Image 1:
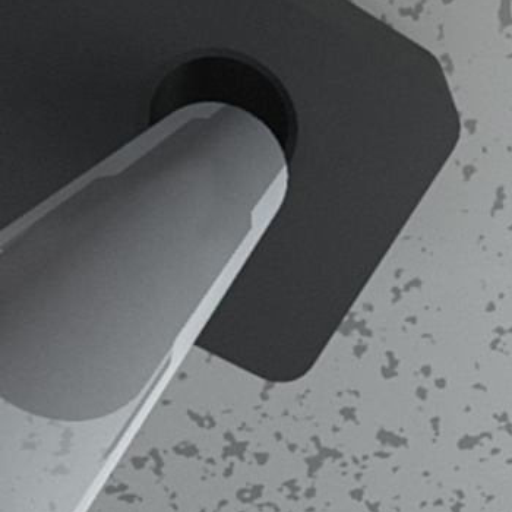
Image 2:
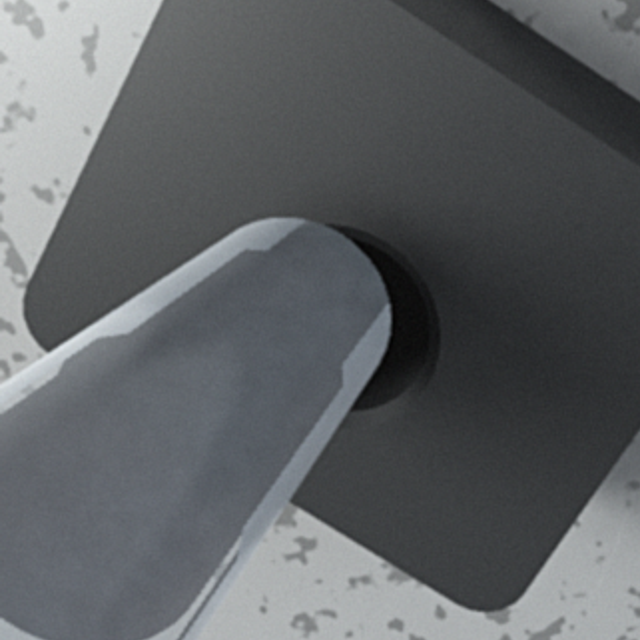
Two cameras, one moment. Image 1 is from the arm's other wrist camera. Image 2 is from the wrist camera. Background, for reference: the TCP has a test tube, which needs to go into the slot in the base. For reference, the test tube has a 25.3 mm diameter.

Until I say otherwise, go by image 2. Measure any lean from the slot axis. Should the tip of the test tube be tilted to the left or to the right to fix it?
The tip should be tilted to the right.
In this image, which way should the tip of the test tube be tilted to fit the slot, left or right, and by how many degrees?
Right, 5.1 degrees
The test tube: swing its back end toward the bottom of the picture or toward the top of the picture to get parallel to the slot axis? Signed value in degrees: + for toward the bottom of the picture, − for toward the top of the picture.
-0.2
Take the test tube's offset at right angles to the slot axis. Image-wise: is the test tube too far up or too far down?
Too far up
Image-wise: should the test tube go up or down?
Down
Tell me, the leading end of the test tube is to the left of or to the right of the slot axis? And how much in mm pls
Left, 1 mm
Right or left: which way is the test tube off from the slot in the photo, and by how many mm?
Left, 1 mm
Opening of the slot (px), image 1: (217, 126)
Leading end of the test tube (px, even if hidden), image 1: (217, 170)
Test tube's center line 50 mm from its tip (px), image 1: (110, 282)
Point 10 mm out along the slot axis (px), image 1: (207, 140)
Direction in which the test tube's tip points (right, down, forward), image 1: [0.00, -0.32, 0.95]
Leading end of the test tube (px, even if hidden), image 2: (295, 311)
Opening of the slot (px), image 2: (335, 329)
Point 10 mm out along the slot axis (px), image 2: (311, 350)
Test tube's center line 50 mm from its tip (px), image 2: (148, 459)
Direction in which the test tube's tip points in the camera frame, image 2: [0.00, -0.32, 0.95]
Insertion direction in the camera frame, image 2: [0.09, -0.31, 0.95]
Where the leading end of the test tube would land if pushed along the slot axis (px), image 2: (322, 291)
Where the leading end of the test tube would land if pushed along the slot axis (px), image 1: (227, 154)
